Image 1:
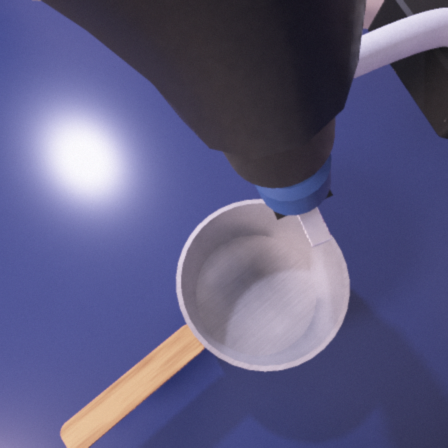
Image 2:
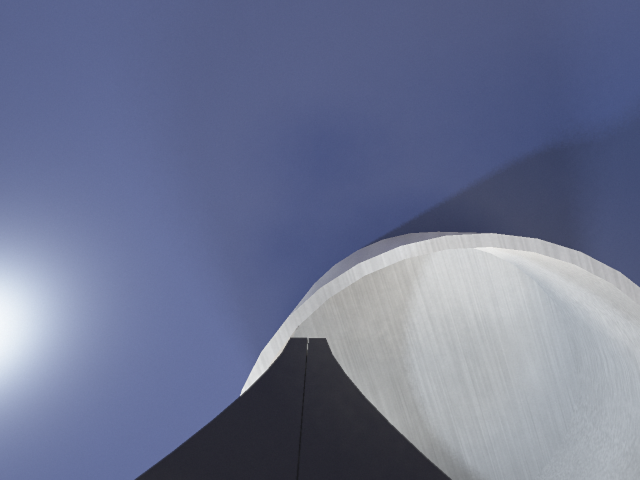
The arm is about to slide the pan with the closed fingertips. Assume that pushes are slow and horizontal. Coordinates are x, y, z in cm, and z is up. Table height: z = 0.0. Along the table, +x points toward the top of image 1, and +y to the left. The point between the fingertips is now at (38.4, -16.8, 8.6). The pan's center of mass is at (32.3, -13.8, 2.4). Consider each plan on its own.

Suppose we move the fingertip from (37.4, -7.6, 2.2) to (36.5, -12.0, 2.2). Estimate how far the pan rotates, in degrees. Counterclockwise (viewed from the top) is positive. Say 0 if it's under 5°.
-16

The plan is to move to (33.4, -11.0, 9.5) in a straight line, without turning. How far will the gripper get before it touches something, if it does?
All the way

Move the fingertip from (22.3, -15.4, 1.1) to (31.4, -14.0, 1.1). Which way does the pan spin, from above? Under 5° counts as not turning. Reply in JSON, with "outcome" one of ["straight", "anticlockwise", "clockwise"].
{"outcome": "straight"}

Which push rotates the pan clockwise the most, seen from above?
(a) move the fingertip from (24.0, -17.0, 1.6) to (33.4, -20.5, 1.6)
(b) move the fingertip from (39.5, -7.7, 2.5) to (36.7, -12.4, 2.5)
(b)

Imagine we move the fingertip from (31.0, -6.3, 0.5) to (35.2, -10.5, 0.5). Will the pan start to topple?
No
